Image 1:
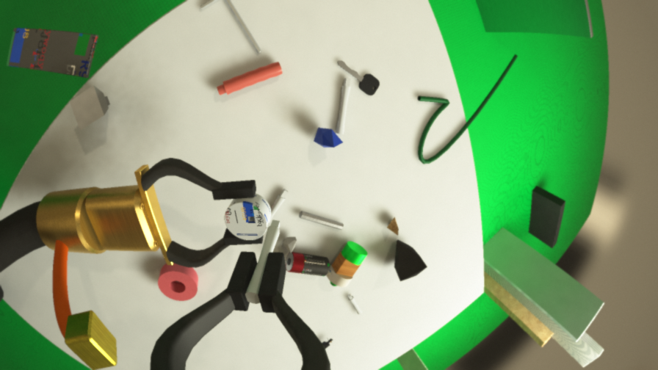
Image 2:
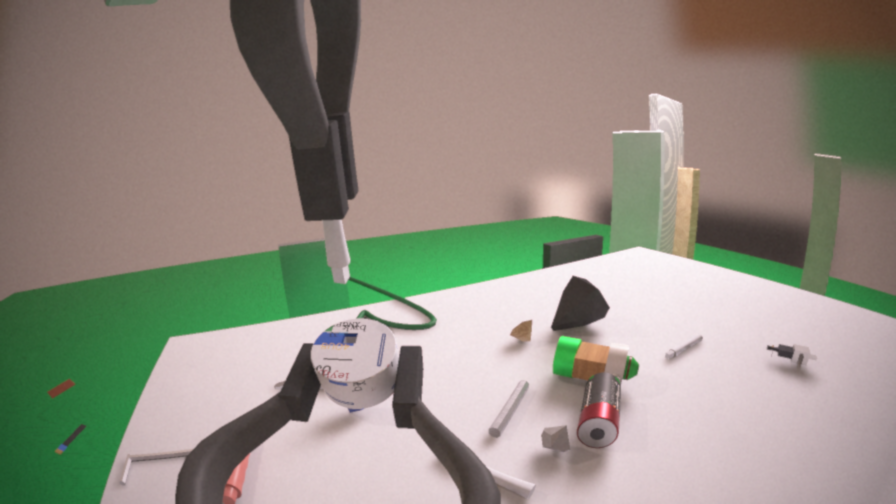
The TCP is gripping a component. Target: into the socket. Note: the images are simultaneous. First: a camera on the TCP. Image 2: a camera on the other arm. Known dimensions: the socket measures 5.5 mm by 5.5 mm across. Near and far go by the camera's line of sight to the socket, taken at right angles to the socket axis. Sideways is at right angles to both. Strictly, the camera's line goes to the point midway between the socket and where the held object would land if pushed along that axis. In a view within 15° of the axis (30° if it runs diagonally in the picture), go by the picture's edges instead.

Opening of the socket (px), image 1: [251, 219]
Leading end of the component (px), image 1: [276, 223]
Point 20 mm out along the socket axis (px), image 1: [243, 236]
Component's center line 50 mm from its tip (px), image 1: [257, 282]
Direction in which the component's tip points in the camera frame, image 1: [0.02, -0.46, 0.89]
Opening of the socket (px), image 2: [349, 338]
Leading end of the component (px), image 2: [342, 279]
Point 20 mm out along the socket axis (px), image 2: [338, 295]
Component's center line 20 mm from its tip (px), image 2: [334, 236]
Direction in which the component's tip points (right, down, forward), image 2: [-0.03, 0.82, 0.57]
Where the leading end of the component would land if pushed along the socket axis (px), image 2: [347, 302]
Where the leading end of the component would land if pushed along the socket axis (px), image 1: [278, 213]

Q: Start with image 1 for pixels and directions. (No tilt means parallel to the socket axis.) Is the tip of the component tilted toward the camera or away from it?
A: toward

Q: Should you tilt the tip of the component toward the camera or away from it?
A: away

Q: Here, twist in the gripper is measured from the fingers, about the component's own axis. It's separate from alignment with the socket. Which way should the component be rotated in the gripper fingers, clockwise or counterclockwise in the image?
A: Counterclockwise

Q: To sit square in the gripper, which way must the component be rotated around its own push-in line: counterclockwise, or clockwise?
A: It must be rotated counterclockwise, by 9 degrees.

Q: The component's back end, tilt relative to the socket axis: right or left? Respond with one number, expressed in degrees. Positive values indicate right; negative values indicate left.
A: -1

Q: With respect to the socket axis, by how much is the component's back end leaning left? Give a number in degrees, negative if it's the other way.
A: 1

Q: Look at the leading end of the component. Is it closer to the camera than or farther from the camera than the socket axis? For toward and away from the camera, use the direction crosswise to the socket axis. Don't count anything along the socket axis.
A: Closer

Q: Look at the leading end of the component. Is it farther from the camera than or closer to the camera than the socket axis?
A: Closer

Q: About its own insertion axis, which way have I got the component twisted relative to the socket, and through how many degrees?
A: Clockwise, through 9 degrees.
